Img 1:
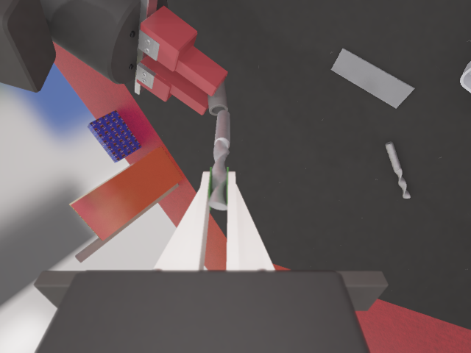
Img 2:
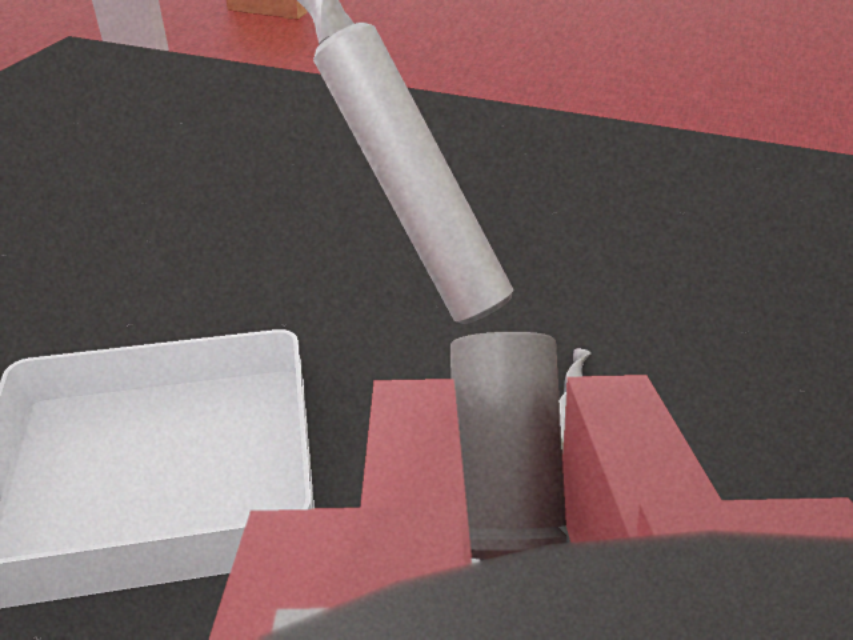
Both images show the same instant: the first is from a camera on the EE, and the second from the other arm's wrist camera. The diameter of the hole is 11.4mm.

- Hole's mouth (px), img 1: (218, 110)
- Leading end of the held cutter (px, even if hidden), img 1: (223, 115)
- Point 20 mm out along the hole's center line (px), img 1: (221, 130)
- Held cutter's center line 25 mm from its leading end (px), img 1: (223, 129)
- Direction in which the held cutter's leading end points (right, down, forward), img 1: [0.00, -0.64, 0.77]
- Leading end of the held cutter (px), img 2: (486, 310)
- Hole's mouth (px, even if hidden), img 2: (502, 341)
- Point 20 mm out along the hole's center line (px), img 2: (497, 222)
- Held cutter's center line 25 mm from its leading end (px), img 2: (415, 176)
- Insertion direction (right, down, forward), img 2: [0.02, 0.98, -0.22]
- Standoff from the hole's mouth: 5.8 mm
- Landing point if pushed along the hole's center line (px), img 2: (488, 345)
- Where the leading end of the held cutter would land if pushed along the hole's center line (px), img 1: (223, 109)
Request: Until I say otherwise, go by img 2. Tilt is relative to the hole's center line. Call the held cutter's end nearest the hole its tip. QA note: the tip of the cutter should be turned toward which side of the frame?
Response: Left
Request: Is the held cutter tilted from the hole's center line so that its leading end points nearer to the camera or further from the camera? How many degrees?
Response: Further, 23°
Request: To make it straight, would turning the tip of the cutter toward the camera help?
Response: Yes
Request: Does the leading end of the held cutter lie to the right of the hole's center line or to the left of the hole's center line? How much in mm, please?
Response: Left, 2.4 mm
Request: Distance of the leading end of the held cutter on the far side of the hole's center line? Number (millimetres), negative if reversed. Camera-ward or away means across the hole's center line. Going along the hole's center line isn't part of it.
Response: 3.2
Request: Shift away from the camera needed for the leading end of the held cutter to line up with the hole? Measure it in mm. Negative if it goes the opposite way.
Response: -3.2
